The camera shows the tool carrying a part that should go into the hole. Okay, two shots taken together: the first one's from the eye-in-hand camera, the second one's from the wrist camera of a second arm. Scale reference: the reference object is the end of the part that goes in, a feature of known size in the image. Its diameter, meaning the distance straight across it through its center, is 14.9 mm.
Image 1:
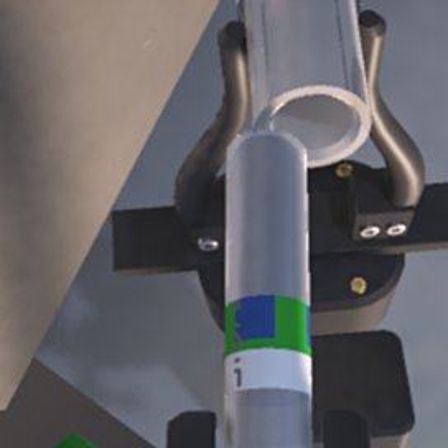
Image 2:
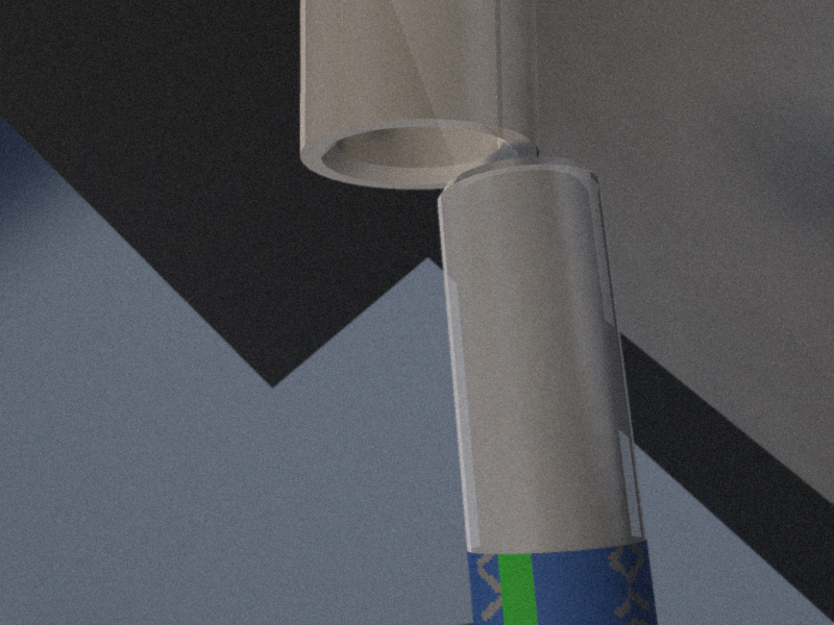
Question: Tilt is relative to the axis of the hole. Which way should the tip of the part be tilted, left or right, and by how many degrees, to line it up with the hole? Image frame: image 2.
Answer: Right, 4 degrees

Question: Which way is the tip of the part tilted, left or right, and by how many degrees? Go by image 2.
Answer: Left, 4 degrees

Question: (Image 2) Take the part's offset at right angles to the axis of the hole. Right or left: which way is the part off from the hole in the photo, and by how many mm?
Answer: Right, 9.0 mm

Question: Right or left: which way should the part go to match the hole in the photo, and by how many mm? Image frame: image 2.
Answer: Left, 9.0 mm

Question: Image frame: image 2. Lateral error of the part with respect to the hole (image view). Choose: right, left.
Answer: Right

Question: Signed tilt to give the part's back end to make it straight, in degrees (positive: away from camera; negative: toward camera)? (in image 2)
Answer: +5°

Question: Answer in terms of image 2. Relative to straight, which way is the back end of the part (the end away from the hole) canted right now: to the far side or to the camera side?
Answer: Camera side
